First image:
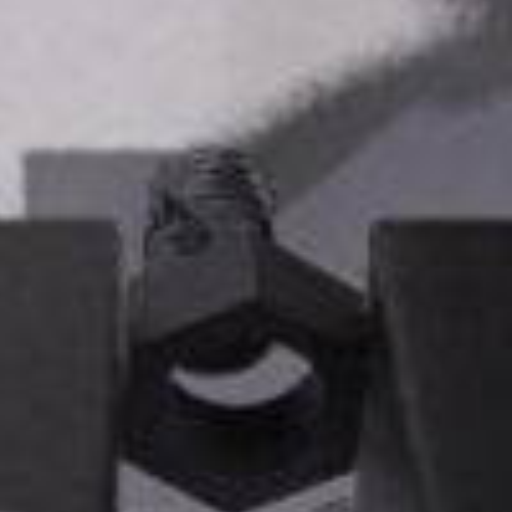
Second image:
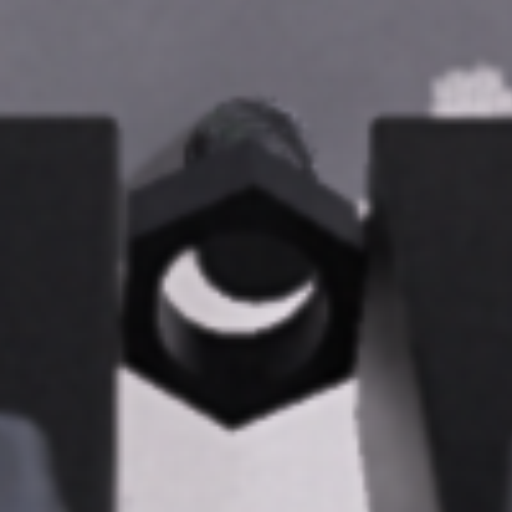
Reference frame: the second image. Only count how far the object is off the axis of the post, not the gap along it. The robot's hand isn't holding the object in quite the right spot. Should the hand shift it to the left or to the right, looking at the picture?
It should shift it to the right.
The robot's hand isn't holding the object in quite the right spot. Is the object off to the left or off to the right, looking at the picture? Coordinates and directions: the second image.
It's off to the left.
